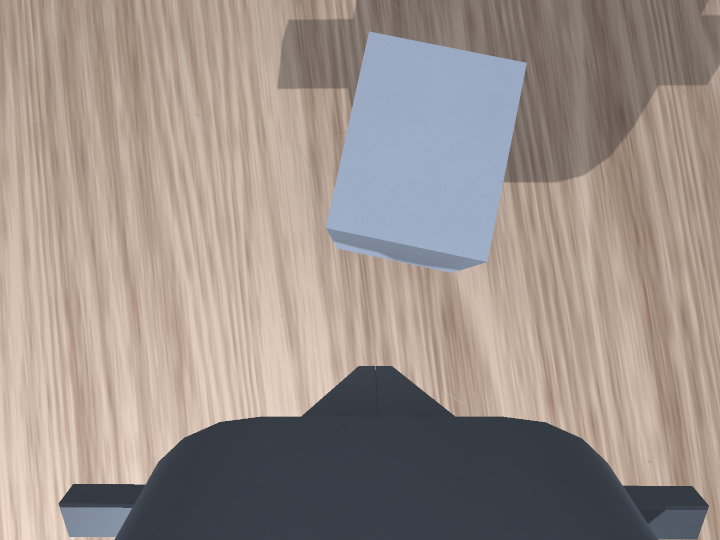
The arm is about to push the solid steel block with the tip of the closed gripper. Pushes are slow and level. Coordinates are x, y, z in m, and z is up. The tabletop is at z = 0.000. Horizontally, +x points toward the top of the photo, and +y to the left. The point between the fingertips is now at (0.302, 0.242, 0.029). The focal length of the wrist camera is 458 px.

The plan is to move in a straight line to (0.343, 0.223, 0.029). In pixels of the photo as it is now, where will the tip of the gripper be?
(435, 241)

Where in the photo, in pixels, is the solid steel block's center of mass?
(416, 170)

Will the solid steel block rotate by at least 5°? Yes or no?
Yes

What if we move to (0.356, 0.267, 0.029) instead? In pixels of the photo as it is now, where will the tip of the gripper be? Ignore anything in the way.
(300, 203)

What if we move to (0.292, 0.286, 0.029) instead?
(236, 402)

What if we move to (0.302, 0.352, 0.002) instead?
(84, 359)
